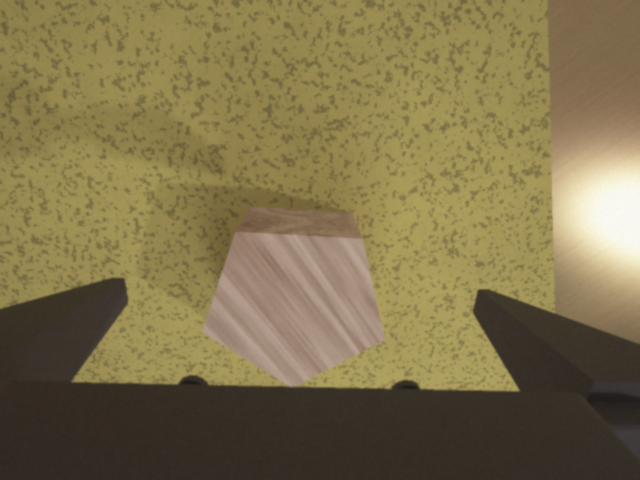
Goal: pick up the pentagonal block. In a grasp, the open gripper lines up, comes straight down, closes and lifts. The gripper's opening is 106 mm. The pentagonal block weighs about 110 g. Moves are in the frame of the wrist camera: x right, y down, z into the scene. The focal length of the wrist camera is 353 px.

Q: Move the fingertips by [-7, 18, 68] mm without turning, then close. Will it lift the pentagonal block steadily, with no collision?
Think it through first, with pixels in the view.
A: Open fingertips: [189, 307] and [402, 313]
Their height above the table: 25 mm
Way in: clear.
The fingers overlap it by 13 mm from their tips.
Width at the pads: 84 mm
Once gripped, the pads press on it about 10° from head-on.
Weight: about 110 g
Center of mass: [297, 289], 8 mm horizontally from the middle of where it's gripped
The pads can hold that.
Answer: Yes.

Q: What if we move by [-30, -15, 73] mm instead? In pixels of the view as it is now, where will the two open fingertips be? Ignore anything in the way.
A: [146, 240] and [354, 247]
